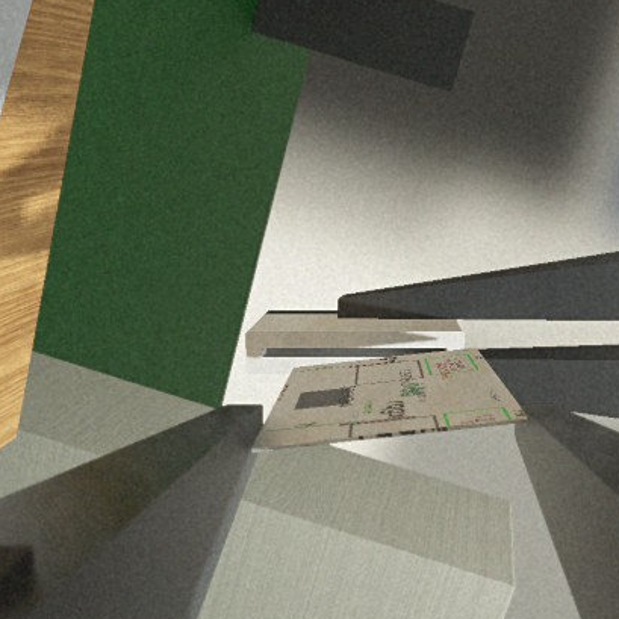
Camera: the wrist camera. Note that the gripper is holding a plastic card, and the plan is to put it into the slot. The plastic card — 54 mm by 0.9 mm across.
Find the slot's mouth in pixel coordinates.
[355, 352]
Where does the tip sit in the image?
[385, 358]
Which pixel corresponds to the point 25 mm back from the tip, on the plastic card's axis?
[386, 374]
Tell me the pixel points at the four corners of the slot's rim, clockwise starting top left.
[262, 347], [447, 347], [447, 357], [262, 357]
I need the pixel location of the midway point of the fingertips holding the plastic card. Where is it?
[389, 419]
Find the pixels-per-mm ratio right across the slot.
3.3
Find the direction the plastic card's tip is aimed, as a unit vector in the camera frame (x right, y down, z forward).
[-0.04, -0.13, 0.99]
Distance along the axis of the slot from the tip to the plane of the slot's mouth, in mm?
Unclear from nearly end-on: about 0 to 12 mm. A side view would help.
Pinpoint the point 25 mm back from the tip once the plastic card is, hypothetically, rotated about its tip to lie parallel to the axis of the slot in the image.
[384, 377]
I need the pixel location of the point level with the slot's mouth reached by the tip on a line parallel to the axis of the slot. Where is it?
[385, 353]
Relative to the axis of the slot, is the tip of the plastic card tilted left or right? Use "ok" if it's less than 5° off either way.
ok
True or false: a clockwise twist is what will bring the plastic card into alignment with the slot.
True
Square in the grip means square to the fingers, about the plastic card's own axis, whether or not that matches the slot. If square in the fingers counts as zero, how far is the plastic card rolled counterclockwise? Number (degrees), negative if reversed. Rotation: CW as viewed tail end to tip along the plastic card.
6
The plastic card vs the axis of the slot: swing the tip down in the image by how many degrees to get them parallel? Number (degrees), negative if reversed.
-1
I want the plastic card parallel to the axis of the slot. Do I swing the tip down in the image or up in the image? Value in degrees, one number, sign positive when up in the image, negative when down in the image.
1
